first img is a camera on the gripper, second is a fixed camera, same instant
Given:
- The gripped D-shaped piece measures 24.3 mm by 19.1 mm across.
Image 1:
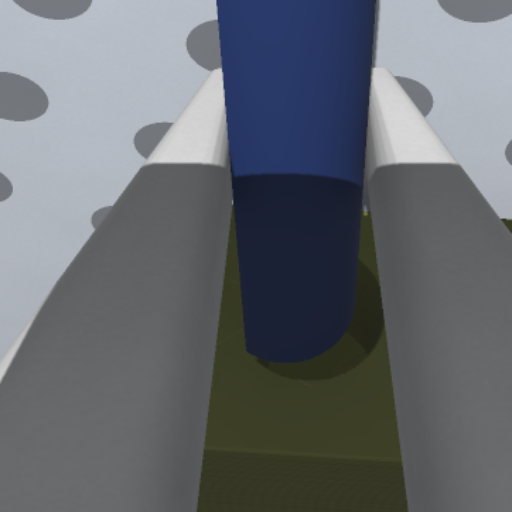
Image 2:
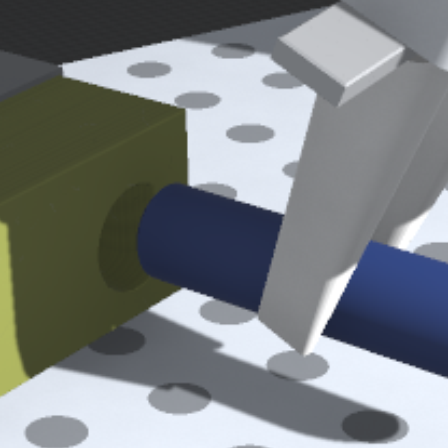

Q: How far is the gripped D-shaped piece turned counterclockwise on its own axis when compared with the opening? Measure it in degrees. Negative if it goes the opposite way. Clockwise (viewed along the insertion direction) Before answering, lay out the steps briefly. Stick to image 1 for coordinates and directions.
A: Across its tip, its midline runs from (240, 301) to (333, 301)
Matched to the opening, that would run from (240, 298) to (333, 304)
So it's rolled about 4° counterclockwise
Final answer: 4
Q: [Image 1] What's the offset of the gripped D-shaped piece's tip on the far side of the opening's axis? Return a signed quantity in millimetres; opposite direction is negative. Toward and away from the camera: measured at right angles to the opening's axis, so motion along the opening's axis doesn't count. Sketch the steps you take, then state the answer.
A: Image 1: tip at (287, 301), opening at (309, 306)
Image 2: tip at (164, 229), opening at (134, 238)
Let g be the gap along the axis, d the offset away from image 1's camera, and s the offset to the right in image 1
s ≈ -4.1 mm
In image 1 it looks 0.9 mm out along the axis: 0.47 g + 0.88 d + 0.02 s = 0.9
In image 2 it looks 6.3 mm out along the axis: 0.82 g + 0.34 d - 0.47 s = 6.3
Solving: g = 6.3 mm, d = -2.2 mm
Final answer: -2.2
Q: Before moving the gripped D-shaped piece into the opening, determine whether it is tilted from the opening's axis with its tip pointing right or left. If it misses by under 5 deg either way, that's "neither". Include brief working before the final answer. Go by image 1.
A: Tip at (287, 301)
50 mm back along its center line: (282, 130)
If it were straight, that would be at (282, 130)
The difference has a component of 0.0 px right
At about 6.93 px/mm, that's 0.0 / 6.93 = 0.0 mm
Its back end leans asin(0.0 / 50) = 0° that way
Final answer: neither
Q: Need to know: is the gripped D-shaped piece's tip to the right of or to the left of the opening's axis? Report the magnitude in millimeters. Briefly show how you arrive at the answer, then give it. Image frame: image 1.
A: Tip at (287, 301), opening at (309, 306)
Gap along the axis ≈ 6.4 mm
Pushed straight in, it lands at (287, 318)
Its miss has a component of 22.4 px left
Scale that way ≈ 5.47 px/mm
Offset = 22.4 / 5.47 = 4.1 mm
Final answer: 4.1 mm left
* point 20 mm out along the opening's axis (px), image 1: (310, 249)
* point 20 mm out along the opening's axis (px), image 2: (199, 259)
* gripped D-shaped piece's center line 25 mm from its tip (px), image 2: (247, 256)
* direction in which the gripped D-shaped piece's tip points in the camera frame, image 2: [-0.68, -0.15, 0.72]
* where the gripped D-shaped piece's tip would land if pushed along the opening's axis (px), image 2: (143, 223)
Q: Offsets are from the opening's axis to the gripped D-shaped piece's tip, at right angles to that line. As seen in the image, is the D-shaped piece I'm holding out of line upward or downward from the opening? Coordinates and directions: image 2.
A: upward
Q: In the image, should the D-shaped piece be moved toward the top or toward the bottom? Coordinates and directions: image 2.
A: Bottom
